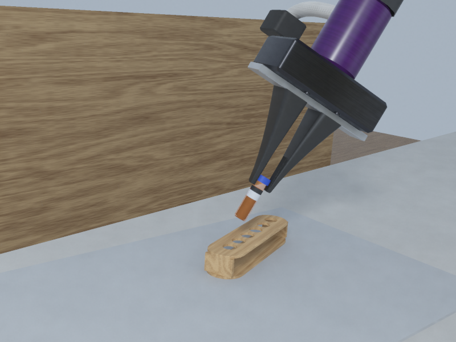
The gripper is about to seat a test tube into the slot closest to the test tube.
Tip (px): [239, 218]
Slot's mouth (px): [238, 240]
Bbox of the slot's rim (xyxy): [231, 238, 246, 243]
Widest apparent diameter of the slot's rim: 14 px
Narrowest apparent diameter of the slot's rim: 5 px
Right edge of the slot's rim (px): [246, 241]
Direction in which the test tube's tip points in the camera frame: [-0.51, 0.86, 0.04]
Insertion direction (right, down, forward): [-0.06, 0.96, 0.26]
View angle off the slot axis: 68°
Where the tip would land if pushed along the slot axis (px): [238, 240]
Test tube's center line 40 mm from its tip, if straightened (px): [242, 173]
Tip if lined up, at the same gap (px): [240, 218]

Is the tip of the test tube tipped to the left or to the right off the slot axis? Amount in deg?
Left, 26°

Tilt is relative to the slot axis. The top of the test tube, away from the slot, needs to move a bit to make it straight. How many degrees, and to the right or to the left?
26° to the left

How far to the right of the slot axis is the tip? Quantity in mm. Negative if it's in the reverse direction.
-0.8

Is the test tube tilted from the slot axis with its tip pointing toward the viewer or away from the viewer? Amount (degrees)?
Toward, 13°

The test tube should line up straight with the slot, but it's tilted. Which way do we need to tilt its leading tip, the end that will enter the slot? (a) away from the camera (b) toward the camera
a

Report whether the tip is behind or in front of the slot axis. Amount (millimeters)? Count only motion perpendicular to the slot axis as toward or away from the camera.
Can't tell exactly from this view: probably between 2.0 mm in front and 8.0 mm behind. I'd look again from closer, or from another side.
